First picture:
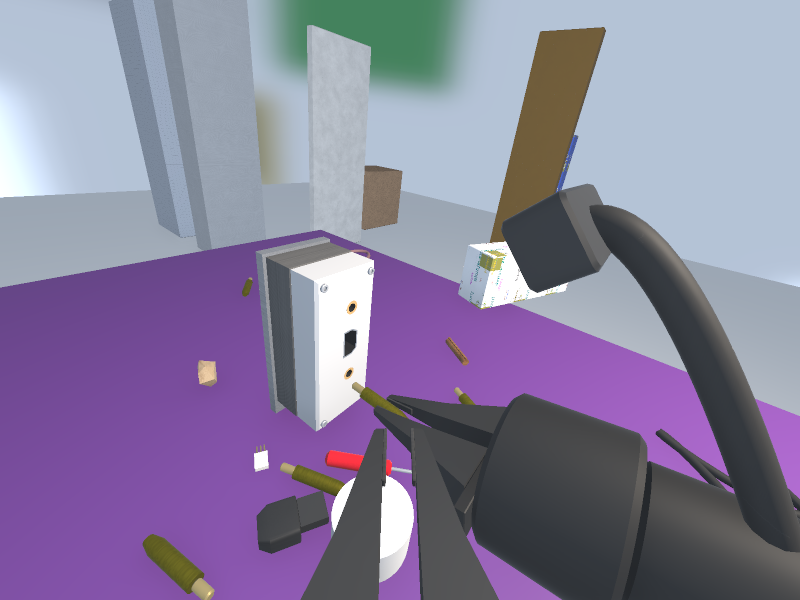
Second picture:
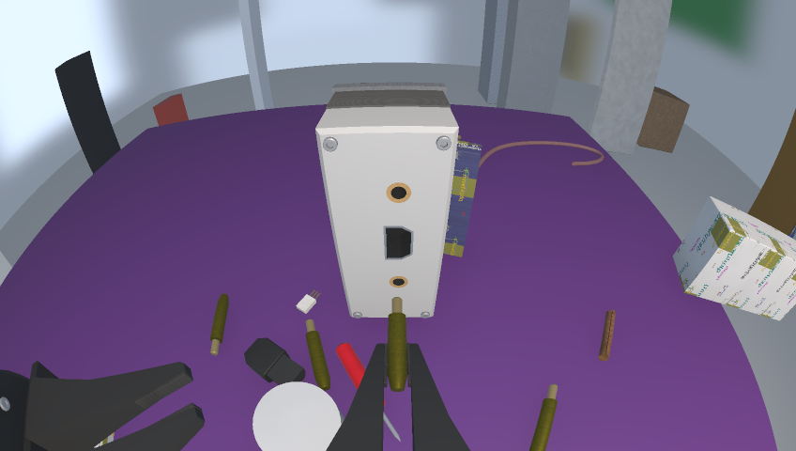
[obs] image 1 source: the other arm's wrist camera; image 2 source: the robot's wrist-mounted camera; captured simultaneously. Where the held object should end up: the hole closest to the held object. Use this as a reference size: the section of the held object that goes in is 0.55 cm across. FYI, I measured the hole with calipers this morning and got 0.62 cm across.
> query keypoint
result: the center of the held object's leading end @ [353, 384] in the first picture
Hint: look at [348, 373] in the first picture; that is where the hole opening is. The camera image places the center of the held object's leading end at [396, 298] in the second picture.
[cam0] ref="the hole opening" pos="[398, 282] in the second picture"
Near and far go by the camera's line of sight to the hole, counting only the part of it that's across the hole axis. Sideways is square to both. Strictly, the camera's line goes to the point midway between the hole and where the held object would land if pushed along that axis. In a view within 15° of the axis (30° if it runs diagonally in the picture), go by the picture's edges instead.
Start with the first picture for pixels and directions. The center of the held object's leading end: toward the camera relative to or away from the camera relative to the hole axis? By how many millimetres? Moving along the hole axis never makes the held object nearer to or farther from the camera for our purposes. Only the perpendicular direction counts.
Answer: Away, 4 mm
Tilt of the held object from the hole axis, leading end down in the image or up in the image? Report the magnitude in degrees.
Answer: Up, 2 degrees
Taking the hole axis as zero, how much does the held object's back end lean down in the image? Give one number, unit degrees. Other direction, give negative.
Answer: 2
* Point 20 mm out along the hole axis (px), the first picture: [368, 386]
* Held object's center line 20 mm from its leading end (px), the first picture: [373, 399]
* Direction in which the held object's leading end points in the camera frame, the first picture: [-0.79, -0.39, 0.48]
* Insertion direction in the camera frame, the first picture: [-0.79, -0.35, 0.50]
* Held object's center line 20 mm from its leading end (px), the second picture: [397, 332]
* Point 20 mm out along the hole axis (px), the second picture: [398, 314]
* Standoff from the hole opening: 6 mm
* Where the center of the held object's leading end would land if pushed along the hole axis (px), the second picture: [396, 289]
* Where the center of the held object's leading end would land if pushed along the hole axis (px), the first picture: [347, 380]
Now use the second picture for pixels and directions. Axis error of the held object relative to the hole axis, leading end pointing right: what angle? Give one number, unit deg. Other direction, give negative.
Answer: 0
